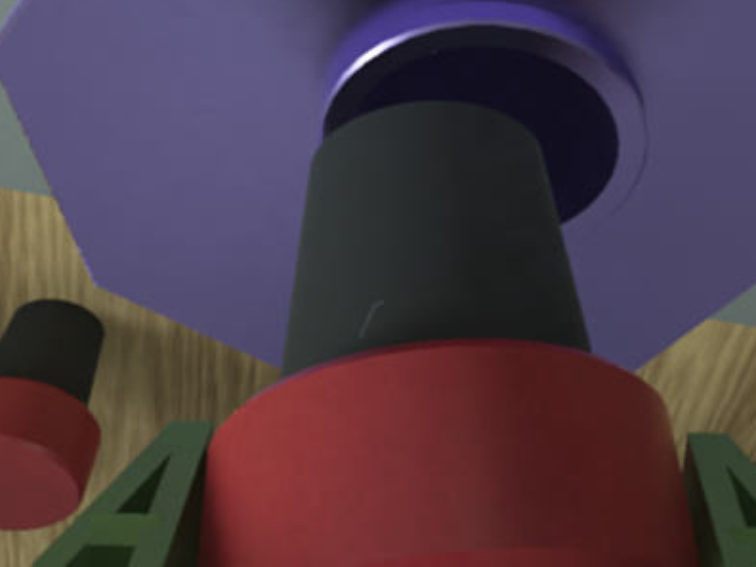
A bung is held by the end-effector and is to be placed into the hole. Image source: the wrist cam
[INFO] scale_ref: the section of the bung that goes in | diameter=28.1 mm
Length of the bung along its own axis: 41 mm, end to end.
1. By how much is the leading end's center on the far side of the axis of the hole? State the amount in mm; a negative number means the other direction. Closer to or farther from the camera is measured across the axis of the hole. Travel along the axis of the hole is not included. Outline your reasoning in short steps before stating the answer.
Leading end at [426, 171], hole at [483, 150]
Gap along the axis ≈ 2.6 mm
Pushed straight in, it lands at [428, 152]
Its miss has a component of 3.1 px away from the camera
Scale that way ≈ 6.73 px/mm
Offset = 3.1 / 6.73 = 0.5 mm
So: 0.5
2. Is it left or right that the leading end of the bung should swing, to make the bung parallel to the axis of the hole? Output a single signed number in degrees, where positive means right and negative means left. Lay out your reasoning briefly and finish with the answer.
Leading end at [426, 171]
30 mm back along its center line: [444, 487]
If it were straight, that would be at [409, 457]
The difference has a component of 34.9 px right
At about 12.16 px/mm, that's 34.9 / 12.16 = 2.9 mm
Its back end leans asin(2.9 / 30) = 6° that way, so its leading end points left
So: 6
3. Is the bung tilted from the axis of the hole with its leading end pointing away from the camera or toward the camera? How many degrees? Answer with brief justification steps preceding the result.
Leading end at [426, 171]
30 mm back along its center line: [444, 487]
If it were straight, that would be at [409, 457]
The difference has a component of 37.5 px away from the camera
At about 6.94 px/mm, that's 37.5 / 6.94 = 5.4 mm
Its back end leans asin(5.4 / 30) = 10° that way, so its leading end points toward the camera
So: Toward, 10°
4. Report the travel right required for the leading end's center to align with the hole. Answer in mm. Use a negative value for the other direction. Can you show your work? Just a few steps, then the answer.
Leading end at [426, 171], hole at [483, 150]
Gap along the axis ≈ 2.6 mm
Pushed straight in, it lands at [428, 152]
Its miss has a component of 55.0 px left
Scale that way ≈ 9.34 px/mm
Offset = 55.0 / 9.34 = 5.9 mm
So: 5.9
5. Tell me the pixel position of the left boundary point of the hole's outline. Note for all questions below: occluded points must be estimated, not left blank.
[347, 146]
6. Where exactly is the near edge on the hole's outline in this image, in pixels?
[488, 46]
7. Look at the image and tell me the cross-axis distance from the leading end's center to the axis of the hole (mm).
5.9 mm
